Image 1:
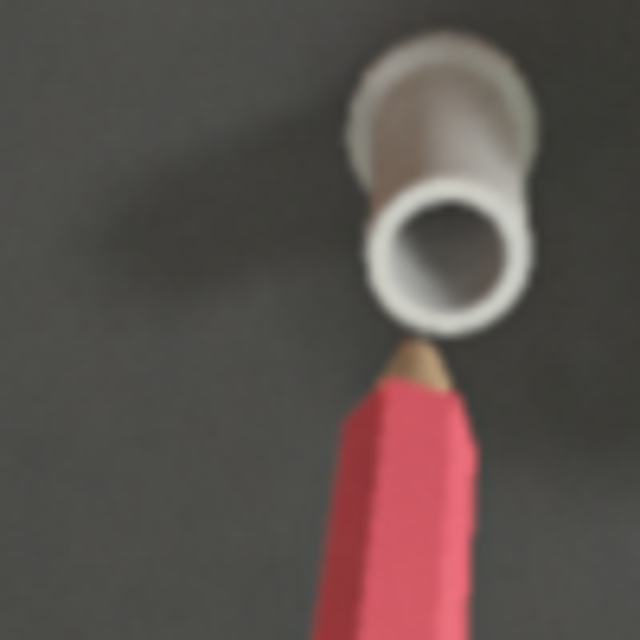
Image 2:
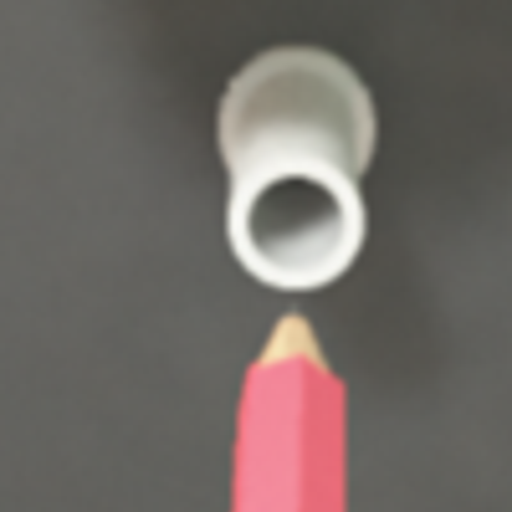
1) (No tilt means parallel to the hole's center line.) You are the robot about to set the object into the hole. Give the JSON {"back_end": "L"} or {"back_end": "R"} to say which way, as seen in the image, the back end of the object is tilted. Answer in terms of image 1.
{"back_end": "L"}
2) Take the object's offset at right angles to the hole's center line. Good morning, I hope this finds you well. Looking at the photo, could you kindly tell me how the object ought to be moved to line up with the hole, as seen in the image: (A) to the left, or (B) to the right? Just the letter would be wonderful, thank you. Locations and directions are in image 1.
B
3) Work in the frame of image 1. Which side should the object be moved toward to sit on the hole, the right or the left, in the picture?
right
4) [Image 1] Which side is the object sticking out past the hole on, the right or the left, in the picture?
left
